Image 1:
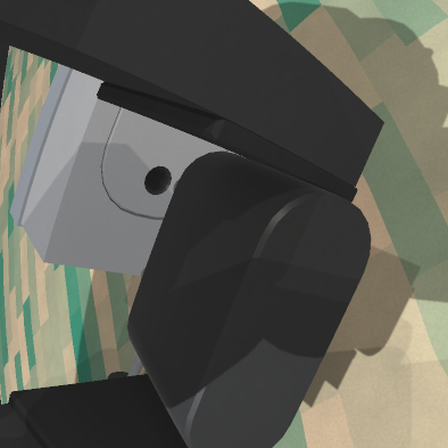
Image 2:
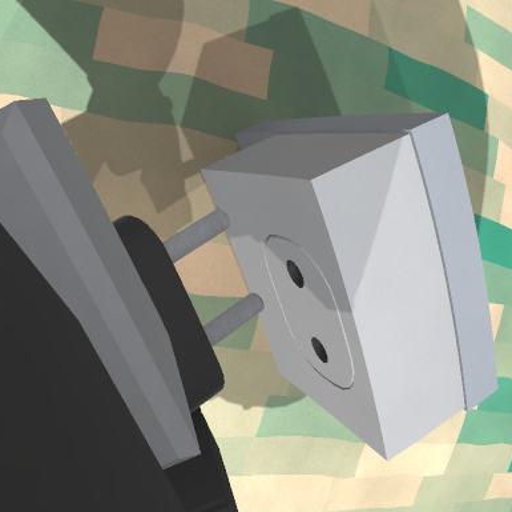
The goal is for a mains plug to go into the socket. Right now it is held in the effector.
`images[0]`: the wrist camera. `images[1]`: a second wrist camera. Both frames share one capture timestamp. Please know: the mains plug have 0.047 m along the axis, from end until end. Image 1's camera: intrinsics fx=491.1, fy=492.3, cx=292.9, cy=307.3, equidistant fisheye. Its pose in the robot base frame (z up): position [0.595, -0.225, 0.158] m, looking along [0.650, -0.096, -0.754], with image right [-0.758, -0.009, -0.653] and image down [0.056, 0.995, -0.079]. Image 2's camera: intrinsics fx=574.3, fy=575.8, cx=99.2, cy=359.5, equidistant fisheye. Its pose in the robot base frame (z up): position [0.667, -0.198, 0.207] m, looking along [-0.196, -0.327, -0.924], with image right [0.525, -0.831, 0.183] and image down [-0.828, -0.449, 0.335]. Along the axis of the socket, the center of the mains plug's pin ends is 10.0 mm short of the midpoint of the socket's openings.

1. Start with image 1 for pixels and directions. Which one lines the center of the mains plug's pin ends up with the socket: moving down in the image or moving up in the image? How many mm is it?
17.0 mm up
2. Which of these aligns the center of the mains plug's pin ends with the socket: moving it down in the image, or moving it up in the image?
up
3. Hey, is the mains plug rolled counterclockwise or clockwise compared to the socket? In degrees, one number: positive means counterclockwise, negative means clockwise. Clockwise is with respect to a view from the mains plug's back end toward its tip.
-0.9
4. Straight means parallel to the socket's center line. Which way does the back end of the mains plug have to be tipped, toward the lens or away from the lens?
Away from the lens
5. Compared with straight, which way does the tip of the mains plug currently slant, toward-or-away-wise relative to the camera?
Away from the camera
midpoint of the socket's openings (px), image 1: [174, 139]
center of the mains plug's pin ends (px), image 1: [165, 231]
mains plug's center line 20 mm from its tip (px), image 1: [200, 266]
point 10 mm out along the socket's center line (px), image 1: [197, 150]
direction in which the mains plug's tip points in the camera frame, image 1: [-0.51, -0.42, 0.75]
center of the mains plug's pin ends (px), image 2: [241, 260]
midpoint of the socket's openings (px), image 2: [308, 313]
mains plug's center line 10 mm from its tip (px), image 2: [203, 285]
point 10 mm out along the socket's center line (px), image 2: [269, 334]
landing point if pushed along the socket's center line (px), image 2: [282, 239]
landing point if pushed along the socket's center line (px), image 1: [145, 215]
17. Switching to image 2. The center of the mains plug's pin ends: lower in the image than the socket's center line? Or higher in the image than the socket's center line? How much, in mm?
16.0 mm higher
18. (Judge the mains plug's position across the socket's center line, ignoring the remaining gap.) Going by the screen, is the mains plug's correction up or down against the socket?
The correction is down on the screen.
